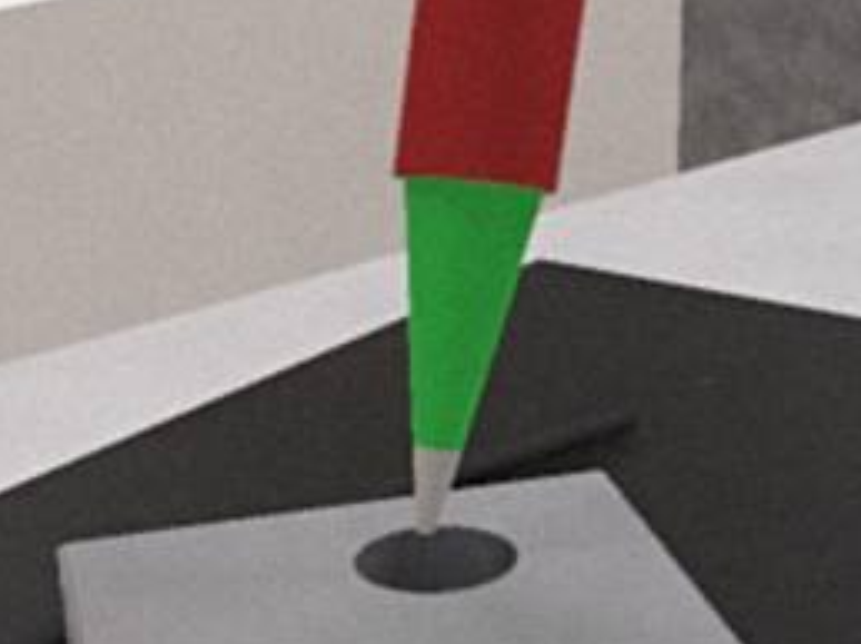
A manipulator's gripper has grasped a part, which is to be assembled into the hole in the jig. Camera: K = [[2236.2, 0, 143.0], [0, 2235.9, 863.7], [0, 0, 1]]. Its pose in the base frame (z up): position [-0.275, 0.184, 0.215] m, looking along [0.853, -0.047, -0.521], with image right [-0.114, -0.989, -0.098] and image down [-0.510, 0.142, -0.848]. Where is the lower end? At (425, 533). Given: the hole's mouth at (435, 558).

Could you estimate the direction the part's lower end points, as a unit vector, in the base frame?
[-0.26, 0.23, -0.94]
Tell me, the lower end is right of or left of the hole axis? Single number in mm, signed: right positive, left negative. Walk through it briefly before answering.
Lower end at (425, 533), hole at (435, 558)
Gap along the axis ≈ 3.3 mm
Pushed straight in, it lands at (426, 559)
Its miss has a component of 8.8 px left
Scale that way ≈ 8.74 px/mm
Offset = 8.8 / 8.74 = 1.0 mm
=> -1.0
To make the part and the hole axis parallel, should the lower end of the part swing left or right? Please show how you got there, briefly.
Lower end at (425, 533)
50 mm back along its center line: (489, 74)
If it were straight, that would be at (410, 84)
The difference has a component of 81.7 px right
At about 9.55 px/mm, that's 81.7 / 9.55 = 8.6 mm
Its back end leans asin(8.6 / 50) = 10° that way, so its lower end points left
=> Right
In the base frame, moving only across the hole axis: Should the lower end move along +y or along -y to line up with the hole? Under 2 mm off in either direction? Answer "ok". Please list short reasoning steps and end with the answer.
Move right ≈ 1.0 mm, along [-0.21, -0.98, 0.00]
Move farther from the camera ≈ 0.2 mm, along [0.98, -0.21, 0.00]
y: 1.0 × -0.98 + 0.2 × -0.21 = -1.0 mm
=> ok
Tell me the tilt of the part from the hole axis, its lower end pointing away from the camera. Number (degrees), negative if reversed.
-18
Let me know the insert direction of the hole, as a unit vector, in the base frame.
[0.00, 0.00, -1.00]
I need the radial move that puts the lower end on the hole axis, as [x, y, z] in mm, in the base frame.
[0.0, -1.0, 0.0]
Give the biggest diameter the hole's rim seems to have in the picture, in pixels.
165
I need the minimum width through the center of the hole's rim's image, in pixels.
67
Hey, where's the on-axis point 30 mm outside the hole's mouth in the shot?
(427, 304)
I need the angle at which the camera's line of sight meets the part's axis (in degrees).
84
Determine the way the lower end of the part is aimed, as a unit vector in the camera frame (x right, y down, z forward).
[-0.11, 0.96, 0.25]
